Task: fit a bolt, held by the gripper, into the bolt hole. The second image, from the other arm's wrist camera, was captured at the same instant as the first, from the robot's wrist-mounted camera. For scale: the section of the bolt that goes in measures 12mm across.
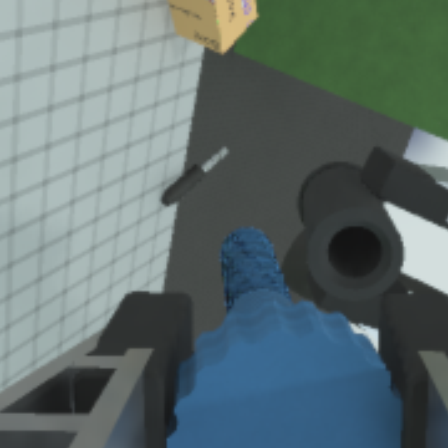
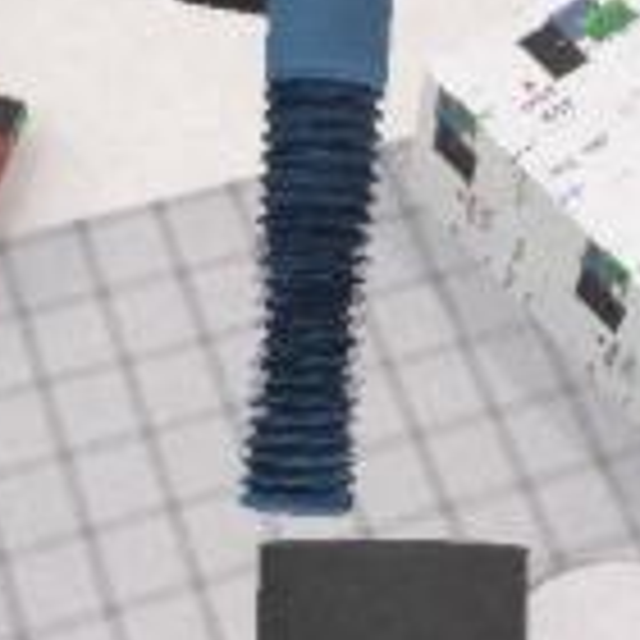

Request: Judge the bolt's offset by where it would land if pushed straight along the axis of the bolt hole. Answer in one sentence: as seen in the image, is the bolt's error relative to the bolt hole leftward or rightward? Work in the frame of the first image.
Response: Its error is leftward.

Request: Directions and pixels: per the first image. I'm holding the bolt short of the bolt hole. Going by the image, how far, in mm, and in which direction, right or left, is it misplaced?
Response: 25 mm, left

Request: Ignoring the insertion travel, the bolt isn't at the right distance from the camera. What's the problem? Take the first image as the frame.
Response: It's too close to the camera.

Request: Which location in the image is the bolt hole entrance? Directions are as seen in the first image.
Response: (355, 254)

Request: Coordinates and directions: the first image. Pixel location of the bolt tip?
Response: (246, 251)

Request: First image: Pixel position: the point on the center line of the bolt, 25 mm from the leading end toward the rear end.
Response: (255, 290)

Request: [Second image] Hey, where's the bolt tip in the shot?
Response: (296, 508)

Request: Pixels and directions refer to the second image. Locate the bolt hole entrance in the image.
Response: (393, 545)

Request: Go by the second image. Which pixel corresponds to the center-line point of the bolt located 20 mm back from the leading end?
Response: (310, 303)

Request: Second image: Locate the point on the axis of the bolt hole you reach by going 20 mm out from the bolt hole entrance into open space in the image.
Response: (397, 298)

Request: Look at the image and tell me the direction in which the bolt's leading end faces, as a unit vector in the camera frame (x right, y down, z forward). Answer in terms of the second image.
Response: [-0.08, 0.98, 0.16]

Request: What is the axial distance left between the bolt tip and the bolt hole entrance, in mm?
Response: 2

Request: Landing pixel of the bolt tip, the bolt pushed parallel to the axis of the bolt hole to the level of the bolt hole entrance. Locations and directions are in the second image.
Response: (296, 532)

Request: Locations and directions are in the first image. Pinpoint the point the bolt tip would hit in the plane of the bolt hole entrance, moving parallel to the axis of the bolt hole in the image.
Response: (246, 248)

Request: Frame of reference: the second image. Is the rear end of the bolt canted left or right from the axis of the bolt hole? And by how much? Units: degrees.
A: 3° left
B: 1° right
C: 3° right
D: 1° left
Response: C

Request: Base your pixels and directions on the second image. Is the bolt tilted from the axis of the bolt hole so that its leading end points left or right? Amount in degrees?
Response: 3° left
